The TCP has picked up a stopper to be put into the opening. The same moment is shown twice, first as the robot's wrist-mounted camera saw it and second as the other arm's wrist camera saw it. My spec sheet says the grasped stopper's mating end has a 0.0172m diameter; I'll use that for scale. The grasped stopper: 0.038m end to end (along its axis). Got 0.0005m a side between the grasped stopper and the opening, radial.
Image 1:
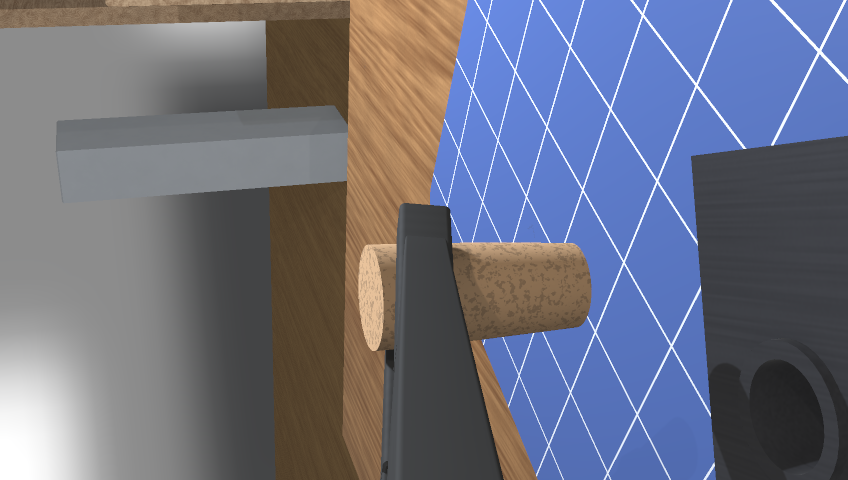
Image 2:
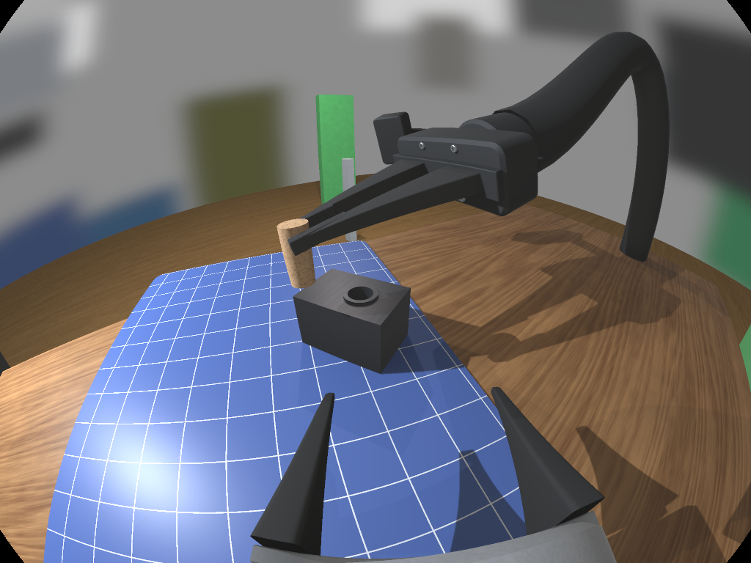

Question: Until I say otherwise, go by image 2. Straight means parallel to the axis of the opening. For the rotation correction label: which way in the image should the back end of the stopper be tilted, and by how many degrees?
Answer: Right, 3°
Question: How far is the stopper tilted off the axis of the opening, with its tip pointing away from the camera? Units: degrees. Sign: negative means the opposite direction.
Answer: -1
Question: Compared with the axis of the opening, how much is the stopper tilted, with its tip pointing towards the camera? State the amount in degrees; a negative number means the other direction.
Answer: +1
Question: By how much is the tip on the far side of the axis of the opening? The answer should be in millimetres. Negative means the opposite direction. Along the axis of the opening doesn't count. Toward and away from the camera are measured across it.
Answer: -12
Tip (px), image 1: [572, 285]
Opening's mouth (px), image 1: [784, 416]
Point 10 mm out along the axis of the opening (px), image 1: [730, 426]
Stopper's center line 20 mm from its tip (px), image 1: [468, 291]
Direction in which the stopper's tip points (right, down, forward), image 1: [0.96, -0.04, 0.29]
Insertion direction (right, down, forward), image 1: [0.95, -0.09, 0.29]
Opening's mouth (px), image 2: [360, 293]
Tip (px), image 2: [303, 282]
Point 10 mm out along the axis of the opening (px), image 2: [359, 280]
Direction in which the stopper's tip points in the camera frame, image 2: [0.06, 0.88, 0.48]
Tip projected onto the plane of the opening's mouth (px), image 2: [307, 308]
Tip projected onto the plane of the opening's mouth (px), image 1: [667, 273]
